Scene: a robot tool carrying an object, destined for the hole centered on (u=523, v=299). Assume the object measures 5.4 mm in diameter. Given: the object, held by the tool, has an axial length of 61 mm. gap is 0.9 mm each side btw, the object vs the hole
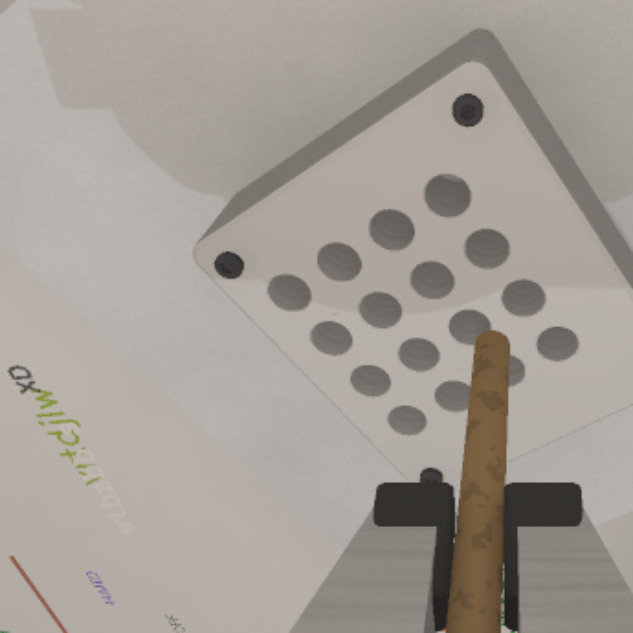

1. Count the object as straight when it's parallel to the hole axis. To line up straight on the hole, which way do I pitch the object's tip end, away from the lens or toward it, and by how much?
Toward the lens, 2°

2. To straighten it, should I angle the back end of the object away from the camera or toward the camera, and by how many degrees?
Away from the camera, 2 degrees

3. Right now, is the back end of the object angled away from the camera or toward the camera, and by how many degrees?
Toward the camera, 2 degrees

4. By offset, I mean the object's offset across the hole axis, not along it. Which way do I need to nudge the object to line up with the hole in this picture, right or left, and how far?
Right, 5 mm

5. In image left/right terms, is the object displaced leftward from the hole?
Yes

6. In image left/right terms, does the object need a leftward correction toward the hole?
No
